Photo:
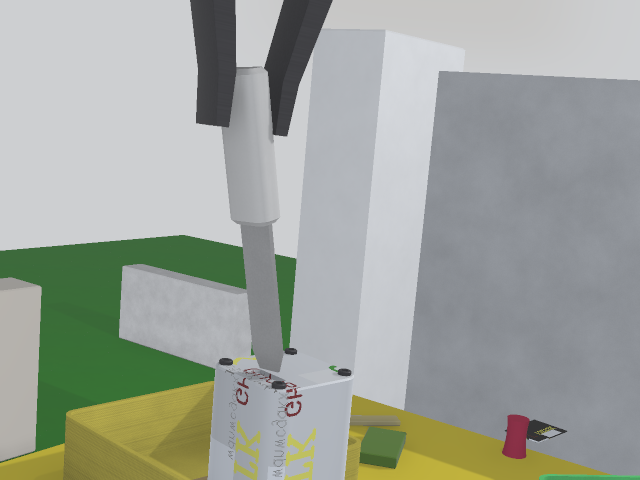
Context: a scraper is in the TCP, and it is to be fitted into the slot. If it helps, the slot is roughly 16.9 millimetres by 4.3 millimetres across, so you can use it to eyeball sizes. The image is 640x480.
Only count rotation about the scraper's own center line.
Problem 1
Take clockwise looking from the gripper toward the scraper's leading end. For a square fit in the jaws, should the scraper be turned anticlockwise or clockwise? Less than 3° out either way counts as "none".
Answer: clockwise

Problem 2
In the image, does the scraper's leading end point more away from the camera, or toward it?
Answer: away

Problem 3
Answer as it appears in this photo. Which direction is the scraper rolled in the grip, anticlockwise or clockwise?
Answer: anticlockwise

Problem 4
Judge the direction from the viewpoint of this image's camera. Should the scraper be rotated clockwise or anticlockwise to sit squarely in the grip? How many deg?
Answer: 23° clockwise
